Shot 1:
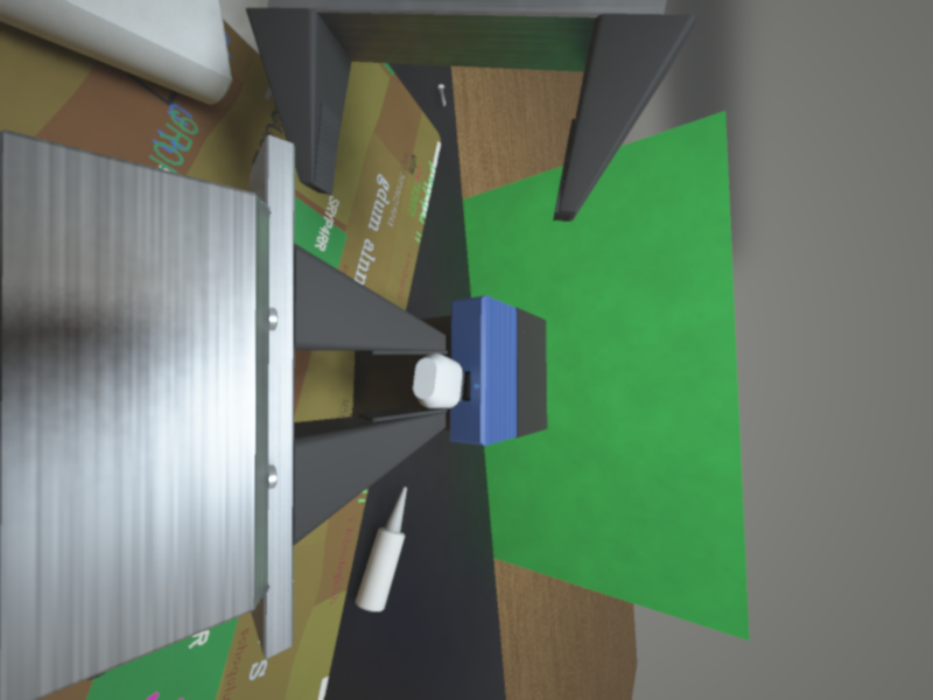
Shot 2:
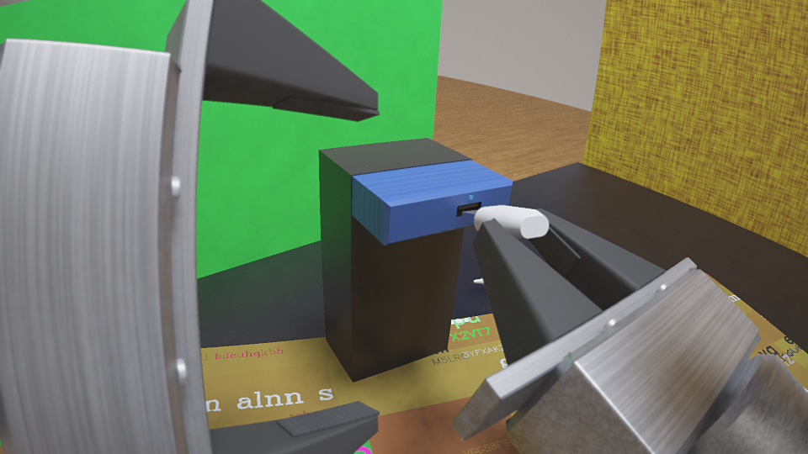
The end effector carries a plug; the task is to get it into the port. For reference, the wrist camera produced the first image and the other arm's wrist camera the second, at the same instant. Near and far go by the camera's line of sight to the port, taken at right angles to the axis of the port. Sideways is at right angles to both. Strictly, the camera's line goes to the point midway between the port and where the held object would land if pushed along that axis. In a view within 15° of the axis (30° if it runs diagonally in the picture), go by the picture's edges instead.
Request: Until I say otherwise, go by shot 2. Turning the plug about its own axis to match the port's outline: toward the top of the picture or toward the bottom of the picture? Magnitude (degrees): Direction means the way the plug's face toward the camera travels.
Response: 3° down

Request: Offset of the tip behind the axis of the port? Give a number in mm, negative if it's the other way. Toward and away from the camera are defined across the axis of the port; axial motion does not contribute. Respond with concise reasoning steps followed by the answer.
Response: Shot 2: tip at (474, 216), port at (469, 209)
Shot 1: tip at (457, 386), port at (465, 385)
Let g be the gap along the axis, d the offset away from shot 2's camera, and s the offset downward in shot 2
s ≈ 1.1 mm
In shot 2 it looks 3.3 mm out along the axis: 0.71 g + 0.7 d = 3.3
In shot 1 it looks 0.1 mm across the axis (down is positive): 0.82 d - 0.57 s = 0.1
Solving: g = 3.8 mm, d = 0.9 mm
So: 0.9

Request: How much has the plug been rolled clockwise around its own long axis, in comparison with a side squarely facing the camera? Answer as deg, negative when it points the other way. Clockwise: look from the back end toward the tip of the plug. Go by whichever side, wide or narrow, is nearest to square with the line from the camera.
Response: -14

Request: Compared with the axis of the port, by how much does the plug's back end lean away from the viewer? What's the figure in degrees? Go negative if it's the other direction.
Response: -14
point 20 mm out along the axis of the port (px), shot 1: (435, 386)
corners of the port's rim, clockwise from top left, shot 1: (461, 371), (470, 370), (470, 401), (460, 400)
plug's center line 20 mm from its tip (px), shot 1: (441, 382)
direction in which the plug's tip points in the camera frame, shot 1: [0.26, 0.17, 0.95]
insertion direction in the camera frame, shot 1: [0.55, 0.09, 0.83]
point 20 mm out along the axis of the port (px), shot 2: (501, 230)
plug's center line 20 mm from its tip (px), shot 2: (505, 221)
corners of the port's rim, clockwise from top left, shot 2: (457, 206), (481, 201), (480, 212), (456, 217)
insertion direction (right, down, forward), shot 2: [-0.50, -0.41, 0.77]
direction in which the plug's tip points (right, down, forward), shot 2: [-0.42, -0.12, 0.90]
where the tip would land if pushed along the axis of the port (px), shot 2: (469, 212)
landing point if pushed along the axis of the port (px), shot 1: (462, 386)
